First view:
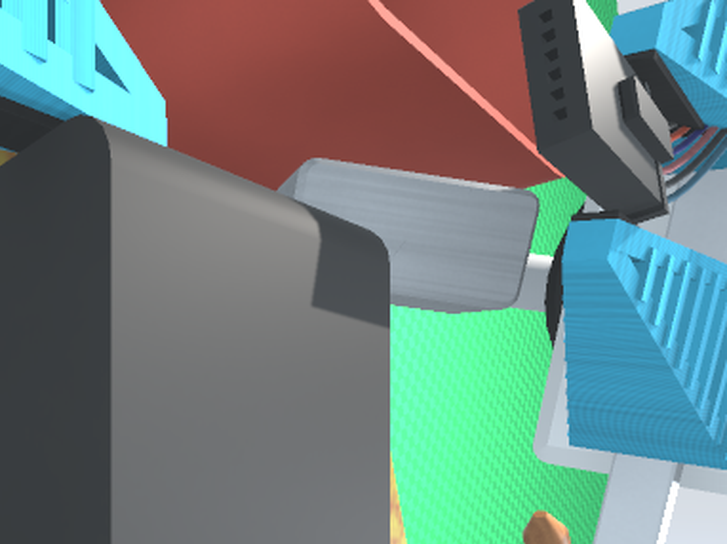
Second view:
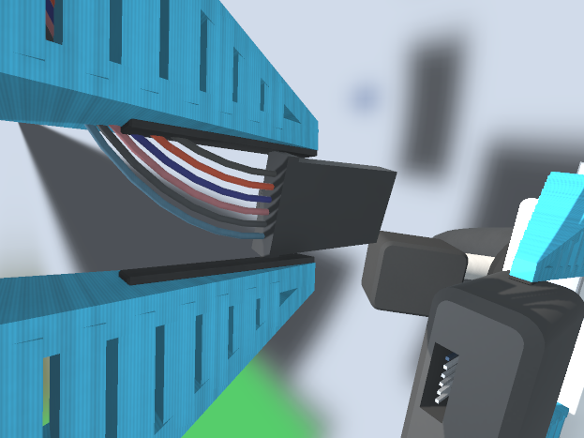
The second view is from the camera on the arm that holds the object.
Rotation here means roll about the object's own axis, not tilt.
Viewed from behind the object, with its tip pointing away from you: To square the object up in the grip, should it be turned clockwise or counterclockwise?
Counterclockwise
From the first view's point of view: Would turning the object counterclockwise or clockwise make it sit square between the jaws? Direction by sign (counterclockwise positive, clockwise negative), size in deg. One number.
-18
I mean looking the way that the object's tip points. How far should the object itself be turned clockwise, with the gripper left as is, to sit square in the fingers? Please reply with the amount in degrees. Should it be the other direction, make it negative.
-18
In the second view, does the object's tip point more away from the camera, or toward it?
Away
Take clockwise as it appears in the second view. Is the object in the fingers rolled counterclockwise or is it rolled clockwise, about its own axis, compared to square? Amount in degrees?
Clockwise, 18°
